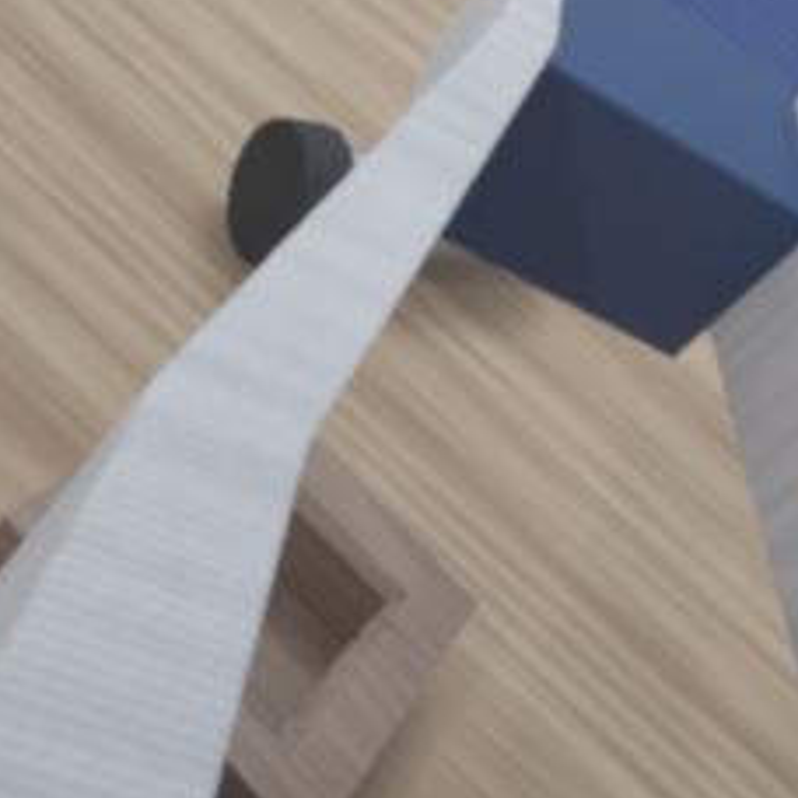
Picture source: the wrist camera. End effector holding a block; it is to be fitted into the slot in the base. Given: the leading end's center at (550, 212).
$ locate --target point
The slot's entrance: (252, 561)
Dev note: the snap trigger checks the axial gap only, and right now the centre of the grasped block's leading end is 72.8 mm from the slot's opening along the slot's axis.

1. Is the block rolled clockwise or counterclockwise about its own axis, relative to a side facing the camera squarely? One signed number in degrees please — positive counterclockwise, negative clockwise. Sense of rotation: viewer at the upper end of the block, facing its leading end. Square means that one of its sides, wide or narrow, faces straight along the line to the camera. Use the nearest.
25

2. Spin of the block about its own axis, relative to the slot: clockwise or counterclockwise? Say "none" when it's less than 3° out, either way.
counterclockwise

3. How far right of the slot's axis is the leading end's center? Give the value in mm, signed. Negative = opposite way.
0.0

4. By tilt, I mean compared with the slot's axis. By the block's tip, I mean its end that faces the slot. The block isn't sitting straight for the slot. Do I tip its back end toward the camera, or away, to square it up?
Away
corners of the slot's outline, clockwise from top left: (90, 523), (224, 419), (394, 595), (285, 733)
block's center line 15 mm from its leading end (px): (624, 134)
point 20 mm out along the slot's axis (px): (324, 476)
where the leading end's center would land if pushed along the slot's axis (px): (253, 559)
